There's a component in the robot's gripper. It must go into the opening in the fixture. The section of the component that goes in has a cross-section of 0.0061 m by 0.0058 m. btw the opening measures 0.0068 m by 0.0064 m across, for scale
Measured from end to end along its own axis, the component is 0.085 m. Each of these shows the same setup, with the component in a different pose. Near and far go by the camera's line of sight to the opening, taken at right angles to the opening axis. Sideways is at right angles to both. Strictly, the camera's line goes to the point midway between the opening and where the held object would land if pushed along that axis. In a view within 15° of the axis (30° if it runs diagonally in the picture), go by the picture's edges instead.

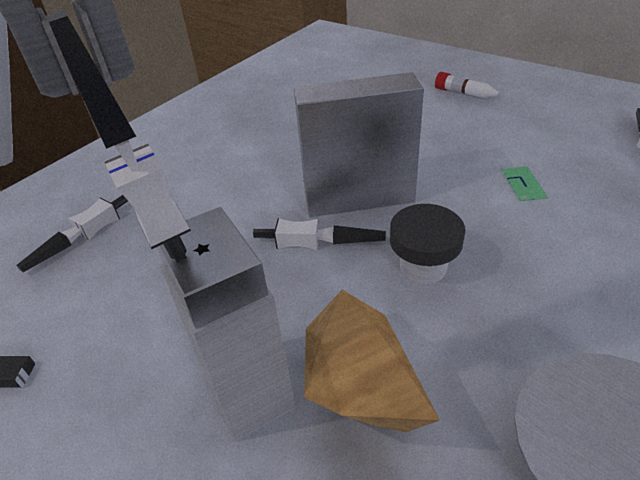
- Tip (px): (180, 256)

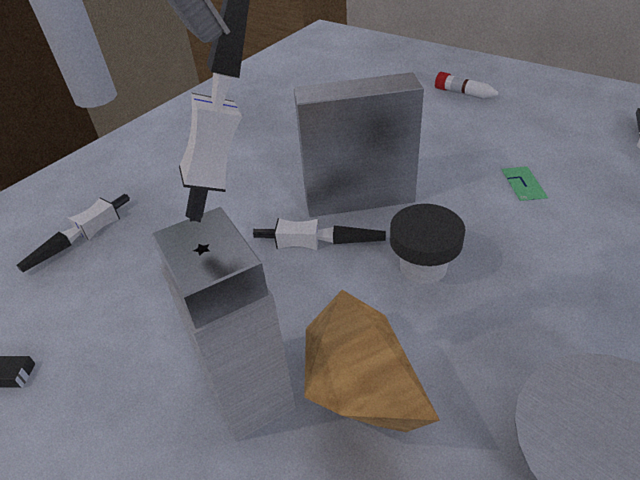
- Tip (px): (194, 218)

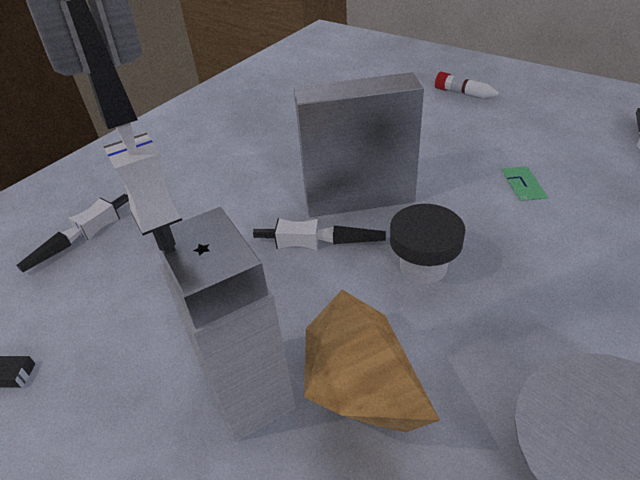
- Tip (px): (168, 248)

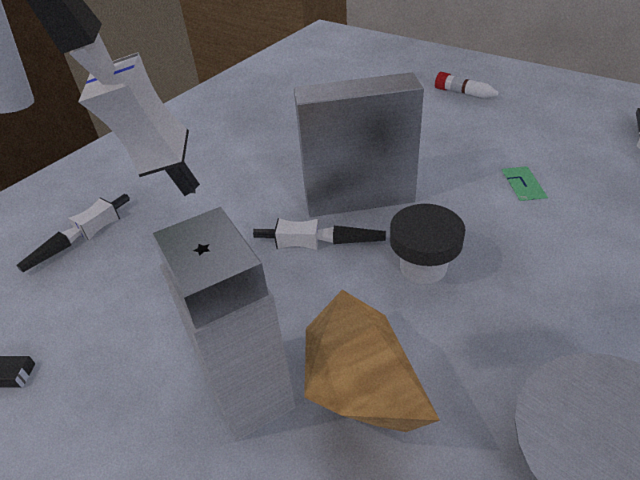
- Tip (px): (191, 189)

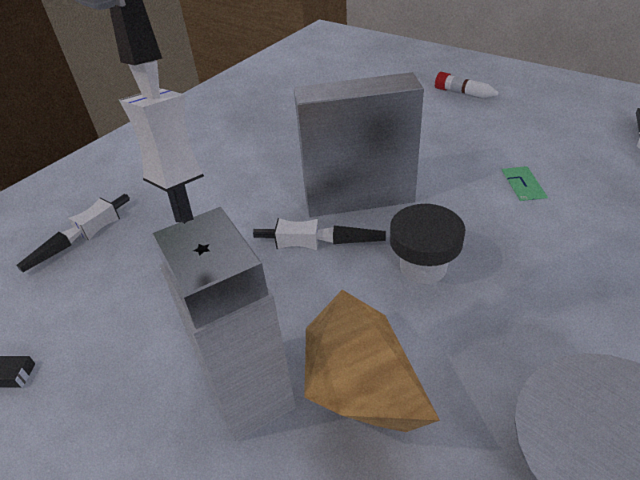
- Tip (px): (185, 219)

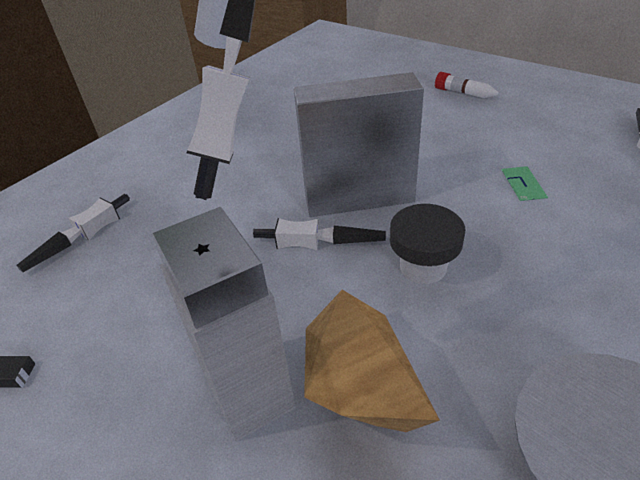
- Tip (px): (201, 197)

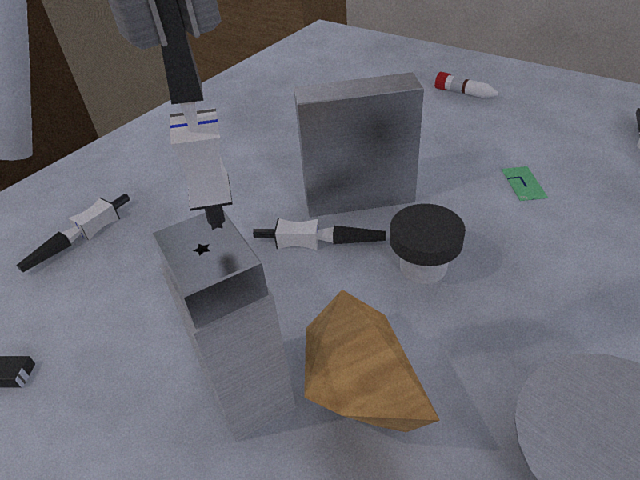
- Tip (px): (217, 224)
